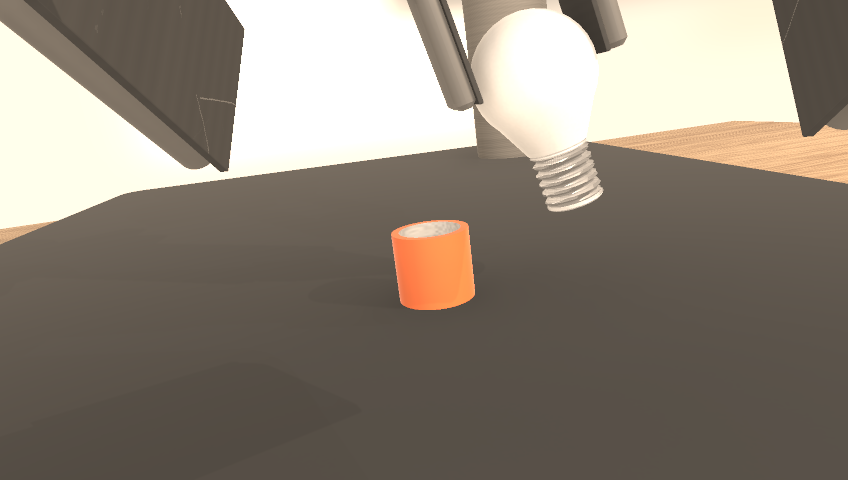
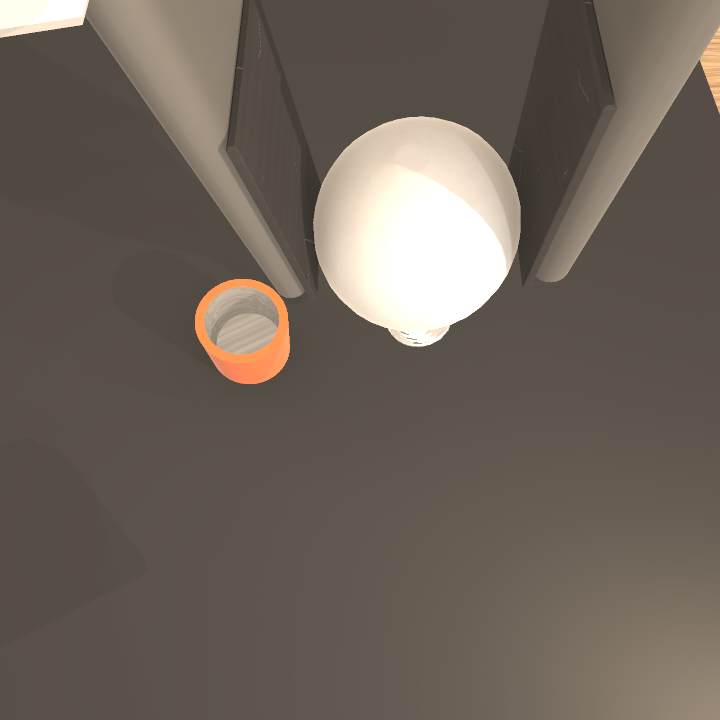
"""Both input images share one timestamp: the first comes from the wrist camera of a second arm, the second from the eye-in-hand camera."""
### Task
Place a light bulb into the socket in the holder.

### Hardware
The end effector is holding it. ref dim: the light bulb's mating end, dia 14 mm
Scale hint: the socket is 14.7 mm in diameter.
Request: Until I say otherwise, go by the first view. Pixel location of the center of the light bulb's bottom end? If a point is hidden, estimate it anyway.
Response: (575, 200)

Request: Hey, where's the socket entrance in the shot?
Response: (429, 229)

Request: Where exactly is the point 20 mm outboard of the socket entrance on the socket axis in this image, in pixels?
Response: (419, 144)

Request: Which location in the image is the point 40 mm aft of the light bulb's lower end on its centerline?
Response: (519, 37)

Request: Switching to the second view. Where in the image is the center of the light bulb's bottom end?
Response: (417, 316)

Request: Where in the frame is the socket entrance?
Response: (242, 319)

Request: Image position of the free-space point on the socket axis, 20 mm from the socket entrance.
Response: (226, 272)

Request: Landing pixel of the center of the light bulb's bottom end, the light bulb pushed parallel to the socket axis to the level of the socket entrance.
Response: (415, 320)

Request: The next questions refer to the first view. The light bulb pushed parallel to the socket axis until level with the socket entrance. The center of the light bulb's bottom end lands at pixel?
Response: (575, 208)

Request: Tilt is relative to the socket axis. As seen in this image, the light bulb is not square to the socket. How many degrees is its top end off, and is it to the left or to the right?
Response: 15 degrees, to the left

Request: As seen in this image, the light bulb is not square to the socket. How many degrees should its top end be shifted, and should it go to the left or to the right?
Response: 15 degrees, to the right

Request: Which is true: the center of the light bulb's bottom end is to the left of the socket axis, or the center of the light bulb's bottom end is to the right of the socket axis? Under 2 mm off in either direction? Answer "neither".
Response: right

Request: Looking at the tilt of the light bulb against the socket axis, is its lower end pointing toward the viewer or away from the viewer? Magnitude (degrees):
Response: away, 2°

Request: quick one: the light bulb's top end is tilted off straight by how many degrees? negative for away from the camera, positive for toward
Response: +2°

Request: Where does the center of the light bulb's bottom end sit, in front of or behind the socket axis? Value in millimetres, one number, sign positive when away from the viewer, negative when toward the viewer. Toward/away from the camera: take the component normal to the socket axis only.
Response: 8

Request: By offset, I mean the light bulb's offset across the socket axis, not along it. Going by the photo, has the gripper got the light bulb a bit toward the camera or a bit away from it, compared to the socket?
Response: A bit away from the camera, 8 mm.

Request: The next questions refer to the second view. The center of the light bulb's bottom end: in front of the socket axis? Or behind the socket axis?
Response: behind

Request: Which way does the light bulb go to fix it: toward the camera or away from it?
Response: Toward the camera, 7 mm.
